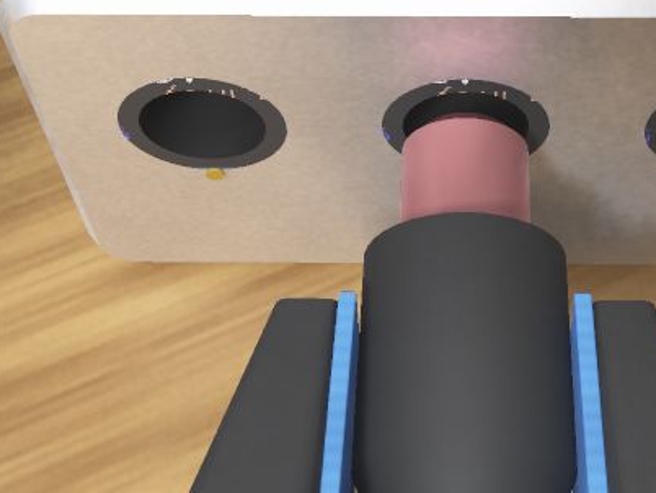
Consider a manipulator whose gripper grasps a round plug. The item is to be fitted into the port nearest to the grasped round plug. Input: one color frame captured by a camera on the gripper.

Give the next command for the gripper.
It's lined up and straight, so slide it straight in.
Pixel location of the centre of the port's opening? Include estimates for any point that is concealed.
(465, 127)
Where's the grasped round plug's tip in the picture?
(465, 136)
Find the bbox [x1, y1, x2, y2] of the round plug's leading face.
[422, 112, 508, 159]
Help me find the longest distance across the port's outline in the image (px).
126 px
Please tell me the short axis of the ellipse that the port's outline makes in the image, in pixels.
68 px
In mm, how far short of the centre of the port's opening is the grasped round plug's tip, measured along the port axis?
1 mm
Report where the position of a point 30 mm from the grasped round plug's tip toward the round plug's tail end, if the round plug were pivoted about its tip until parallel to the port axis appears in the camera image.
(463, 431)
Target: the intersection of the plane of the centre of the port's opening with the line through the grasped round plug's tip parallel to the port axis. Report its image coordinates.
(465, 127)
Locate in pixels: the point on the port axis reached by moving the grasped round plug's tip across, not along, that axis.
(465, 135)
